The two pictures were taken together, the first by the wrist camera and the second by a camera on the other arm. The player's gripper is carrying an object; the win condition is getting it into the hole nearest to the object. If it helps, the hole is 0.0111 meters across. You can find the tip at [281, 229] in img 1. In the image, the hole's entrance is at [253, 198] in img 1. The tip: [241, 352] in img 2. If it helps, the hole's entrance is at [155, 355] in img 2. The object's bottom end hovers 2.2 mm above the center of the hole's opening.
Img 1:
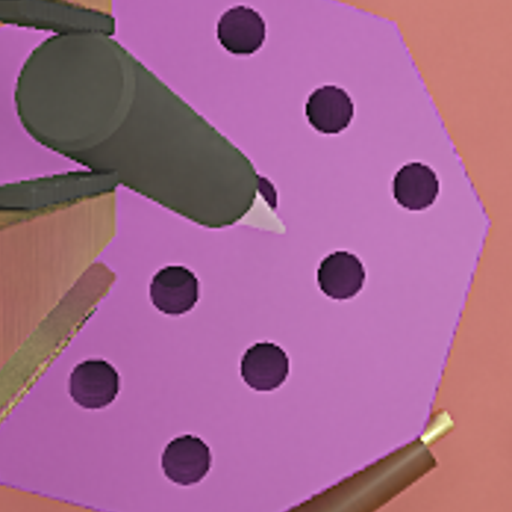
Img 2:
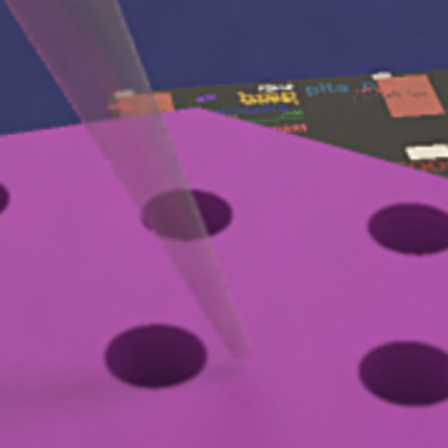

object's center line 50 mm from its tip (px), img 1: [222, 190]
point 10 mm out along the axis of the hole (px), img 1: [257, 200]
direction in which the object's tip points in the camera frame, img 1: [0.18, 0.20, 0.96]
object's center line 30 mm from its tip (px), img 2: [122, 115]
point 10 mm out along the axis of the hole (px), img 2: [152, 278]
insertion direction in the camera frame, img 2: [-0.01, 0.72, 0.70]
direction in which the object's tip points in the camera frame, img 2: [0.36, 0.65, 0.67]
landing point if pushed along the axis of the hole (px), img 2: [241, 368]
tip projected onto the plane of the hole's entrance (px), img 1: [280, 229]
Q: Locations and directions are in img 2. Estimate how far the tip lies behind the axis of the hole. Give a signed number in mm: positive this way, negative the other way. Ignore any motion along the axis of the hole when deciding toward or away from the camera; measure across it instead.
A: -2.3
